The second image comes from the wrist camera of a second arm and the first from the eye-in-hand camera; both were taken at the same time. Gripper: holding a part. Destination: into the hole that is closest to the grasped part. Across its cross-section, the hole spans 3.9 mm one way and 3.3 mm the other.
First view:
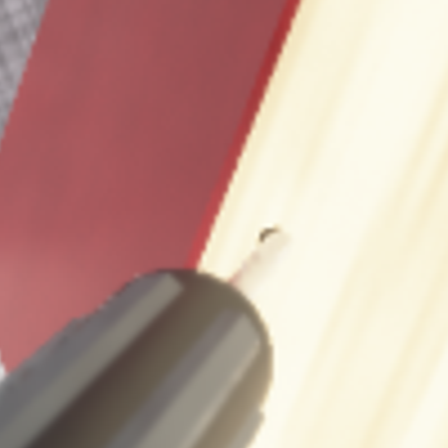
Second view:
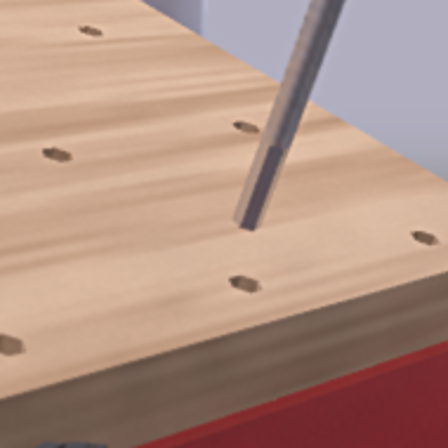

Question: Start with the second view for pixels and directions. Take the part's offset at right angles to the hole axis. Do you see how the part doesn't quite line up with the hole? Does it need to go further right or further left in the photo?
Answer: It needs to go further right.

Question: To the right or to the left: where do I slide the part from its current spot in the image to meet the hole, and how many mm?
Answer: To the right, 1.6 mm

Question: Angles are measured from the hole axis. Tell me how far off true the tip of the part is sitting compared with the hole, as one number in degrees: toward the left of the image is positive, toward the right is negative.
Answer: 4°

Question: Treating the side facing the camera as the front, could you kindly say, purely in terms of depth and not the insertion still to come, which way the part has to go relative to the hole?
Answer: Toward the back

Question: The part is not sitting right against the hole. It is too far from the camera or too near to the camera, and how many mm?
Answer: Too near to the camera, by 1.1 mm.

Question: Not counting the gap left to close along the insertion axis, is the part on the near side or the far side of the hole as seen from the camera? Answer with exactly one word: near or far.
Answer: near

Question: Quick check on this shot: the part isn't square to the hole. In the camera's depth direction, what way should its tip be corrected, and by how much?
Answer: Toward the camera, 4°
